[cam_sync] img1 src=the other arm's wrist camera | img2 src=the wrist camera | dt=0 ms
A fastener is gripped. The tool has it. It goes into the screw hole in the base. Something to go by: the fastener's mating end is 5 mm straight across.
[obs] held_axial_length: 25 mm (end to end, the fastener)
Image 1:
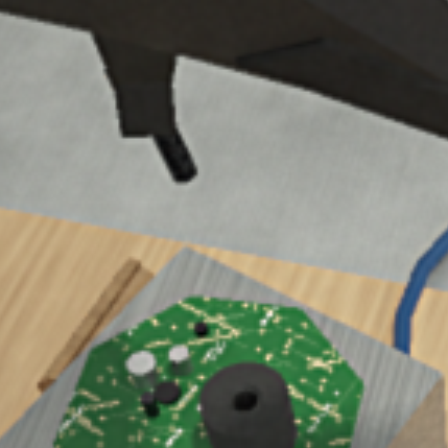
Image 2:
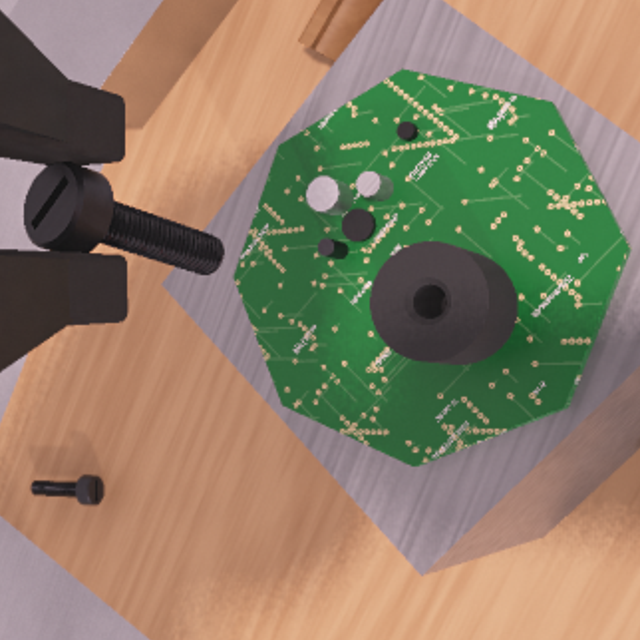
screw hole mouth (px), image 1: (244, 398)
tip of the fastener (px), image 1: (185, 175)
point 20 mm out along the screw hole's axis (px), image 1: (229, 345)
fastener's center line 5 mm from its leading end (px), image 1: (175, 154)
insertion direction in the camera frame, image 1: [0.01, 0.55, 0.84]
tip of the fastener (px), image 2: (209, 255)
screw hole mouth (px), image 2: (427, 301)
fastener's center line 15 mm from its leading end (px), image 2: (120, 226)
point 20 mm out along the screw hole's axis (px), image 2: (380, 291)
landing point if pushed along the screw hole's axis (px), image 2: (431, 301)
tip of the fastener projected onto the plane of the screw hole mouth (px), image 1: (246, 398)
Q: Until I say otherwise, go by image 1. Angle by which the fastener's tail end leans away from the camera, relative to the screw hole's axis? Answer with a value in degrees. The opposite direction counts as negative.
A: 8
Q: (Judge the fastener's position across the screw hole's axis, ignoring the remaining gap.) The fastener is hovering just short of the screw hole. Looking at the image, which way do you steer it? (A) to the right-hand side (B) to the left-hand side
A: B
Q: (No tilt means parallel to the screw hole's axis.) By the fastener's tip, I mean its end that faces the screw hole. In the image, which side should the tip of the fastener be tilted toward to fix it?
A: Left
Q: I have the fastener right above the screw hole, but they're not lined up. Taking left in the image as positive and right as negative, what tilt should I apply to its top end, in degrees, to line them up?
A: -9°
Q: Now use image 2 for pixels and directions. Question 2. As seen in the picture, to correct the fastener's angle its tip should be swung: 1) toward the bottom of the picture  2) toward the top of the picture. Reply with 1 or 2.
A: 2
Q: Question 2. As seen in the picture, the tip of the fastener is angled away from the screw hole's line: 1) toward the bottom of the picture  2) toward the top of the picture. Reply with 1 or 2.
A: 1
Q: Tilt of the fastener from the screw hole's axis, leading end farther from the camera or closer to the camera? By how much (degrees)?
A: 11 degrees closer
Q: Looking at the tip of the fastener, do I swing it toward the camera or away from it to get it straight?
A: Away
